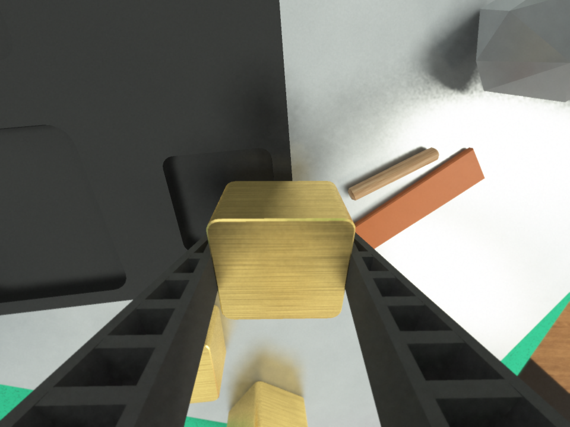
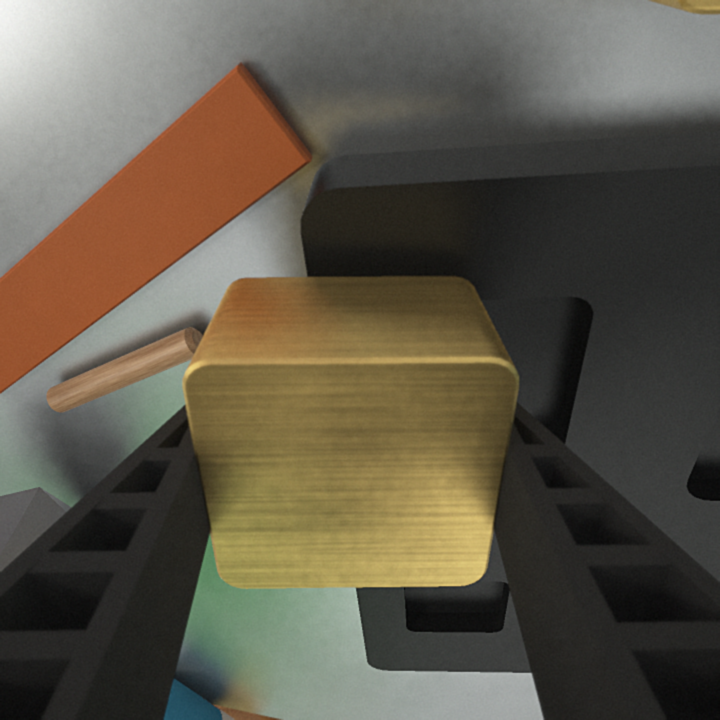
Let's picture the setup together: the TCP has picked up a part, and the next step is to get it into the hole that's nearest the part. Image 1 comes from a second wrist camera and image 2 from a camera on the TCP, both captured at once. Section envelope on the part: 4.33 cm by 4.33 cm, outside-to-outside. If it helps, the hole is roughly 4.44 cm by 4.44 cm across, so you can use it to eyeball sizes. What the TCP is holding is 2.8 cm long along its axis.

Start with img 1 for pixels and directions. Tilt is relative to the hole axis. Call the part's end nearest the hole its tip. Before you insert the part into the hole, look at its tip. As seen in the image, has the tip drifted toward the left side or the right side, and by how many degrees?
The right side, 2 degrees
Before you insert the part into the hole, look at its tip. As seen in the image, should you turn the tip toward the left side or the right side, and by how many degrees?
The left side, 2 degrees
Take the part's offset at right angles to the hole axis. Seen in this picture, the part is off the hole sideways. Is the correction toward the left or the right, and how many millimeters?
Toward the left, 24.9 mm
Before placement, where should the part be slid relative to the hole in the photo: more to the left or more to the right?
It should be slid more to the left.
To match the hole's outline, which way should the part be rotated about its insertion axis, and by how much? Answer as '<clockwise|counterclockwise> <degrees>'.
counterclockwise 4
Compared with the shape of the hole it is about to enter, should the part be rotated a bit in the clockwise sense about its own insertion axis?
No
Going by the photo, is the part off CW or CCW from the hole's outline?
It's off 4° CW.
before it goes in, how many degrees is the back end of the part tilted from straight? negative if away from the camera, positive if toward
-9°
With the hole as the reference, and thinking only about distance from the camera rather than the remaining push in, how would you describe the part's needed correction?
Closer to the camera
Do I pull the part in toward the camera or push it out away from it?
Pull it in toward the camera, 4.9 mm.
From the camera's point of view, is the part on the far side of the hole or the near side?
The far side
